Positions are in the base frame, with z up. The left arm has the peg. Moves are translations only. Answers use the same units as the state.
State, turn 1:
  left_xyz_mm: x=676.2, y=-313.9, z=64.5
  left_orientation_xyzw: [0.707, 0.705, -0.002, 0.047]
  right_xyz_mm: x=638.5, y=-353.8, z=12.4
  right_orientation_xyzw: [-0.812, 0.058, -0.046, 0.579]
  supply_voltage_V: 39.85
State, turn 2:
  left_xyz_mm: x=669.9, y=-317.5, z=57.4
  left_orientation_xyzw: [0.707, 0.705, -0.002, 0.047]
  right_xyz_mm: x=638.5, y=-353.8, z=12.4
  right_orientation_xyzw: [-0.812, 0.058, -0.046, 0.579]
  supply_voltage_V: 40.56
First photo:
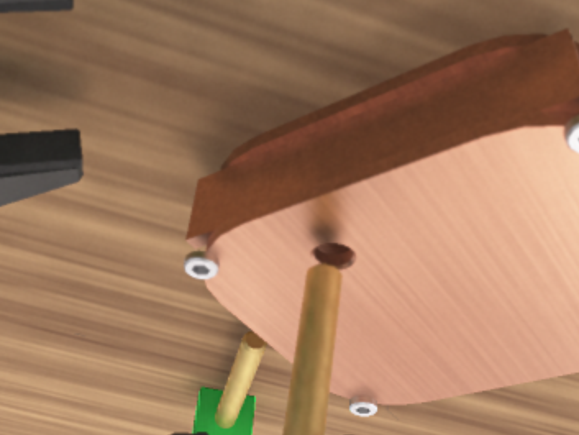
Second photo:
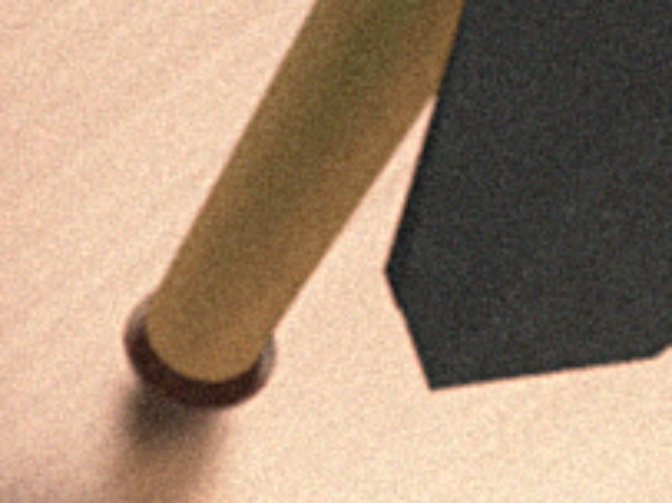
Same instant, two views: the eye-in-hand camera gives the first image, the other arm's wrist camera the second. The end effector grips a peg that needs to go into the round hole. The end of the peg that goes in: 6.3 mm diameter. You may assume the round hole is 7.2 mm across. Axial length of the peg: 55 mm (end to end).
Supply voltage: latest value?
40.56 V
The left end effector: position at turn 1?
x=676.2, y=-313.9, z=64.5
